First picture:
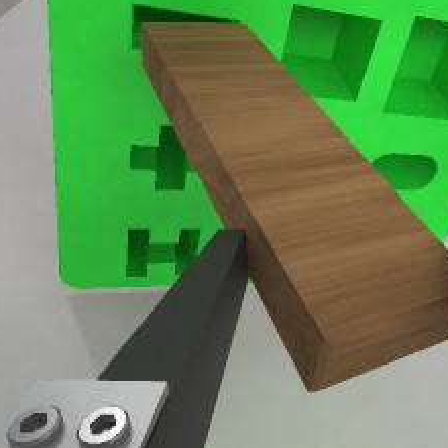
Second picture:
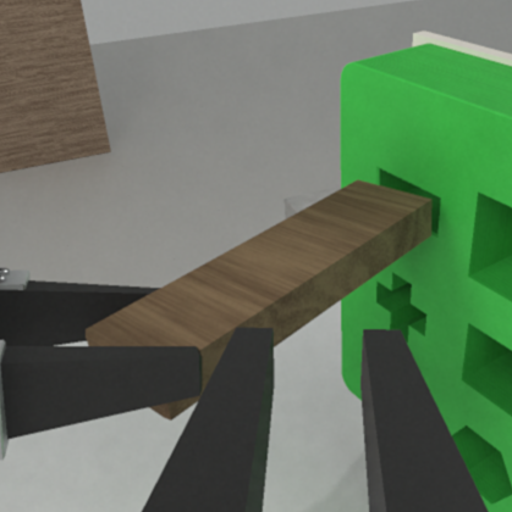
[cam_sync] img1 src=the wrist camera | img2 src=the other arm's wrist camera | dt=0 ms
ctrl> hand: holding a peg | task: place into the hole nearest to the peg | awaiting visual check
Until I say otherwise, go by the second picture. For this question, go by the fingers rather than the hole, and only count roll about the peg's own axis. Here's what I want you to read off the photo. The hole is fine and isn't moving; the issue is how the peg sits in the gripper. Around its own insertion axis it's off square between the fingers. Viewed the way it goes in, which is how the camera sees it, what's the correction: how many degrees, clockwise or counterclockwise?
14 degrees counterclockwise

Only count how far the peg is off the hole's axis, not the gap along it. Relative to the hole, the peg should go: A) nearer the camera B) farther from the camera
B

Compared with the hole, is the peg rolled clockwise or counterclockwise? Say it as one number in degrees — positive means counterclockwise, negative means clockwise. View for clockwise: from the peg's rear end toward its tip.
+4

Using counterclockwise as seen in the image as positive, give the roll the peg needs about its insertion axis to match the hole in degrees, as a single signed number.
-4

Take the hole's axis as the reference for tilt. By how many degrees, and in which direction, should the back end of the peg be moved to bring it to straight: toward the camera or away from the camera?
11°, away from the camera

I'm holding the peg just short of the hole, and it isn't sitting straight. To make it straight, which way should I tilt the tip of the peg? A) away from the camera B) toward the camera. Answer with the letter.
B

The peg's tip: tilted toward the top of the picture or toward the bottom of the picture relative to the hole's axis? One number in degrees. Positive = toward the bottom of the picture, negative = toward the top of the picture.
-7

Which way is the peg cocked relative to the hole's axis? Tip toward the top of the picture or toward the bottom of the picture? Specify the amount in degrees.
7° up
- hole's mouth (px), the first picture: (186,36)
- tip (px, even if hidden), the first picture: (194,43)
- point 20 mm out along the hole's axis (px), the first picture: (189,59)
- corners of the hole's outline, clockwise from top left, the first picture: (133,5), (239,23), (232,63), (131,49)
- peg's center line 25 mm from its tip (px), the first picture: (216,75)
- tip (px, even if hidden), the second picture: (395,206)
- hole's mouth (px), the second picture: (406,201)
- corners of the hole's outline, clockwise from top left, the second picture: (377,168), (439,199), (436,235), (376,202)
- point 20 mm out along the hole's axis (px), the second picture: (370,215)
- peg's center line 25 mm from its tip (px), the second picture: (358,229)
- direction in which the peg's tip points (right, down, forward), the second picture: [0.66, -0.42, 0.62]
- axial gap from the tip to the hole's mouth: 8 mm
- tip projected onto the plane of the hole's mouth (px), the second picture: (409,200)
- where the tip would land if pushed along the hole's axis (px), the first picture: (192,33)

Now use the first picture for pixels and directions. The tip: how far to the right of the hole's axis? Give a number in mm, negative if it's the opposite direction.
+2

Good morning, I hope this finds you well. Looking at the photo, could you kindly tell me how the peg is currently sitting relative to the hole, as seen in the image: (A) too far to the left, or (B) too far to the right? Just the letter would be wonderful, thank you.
B
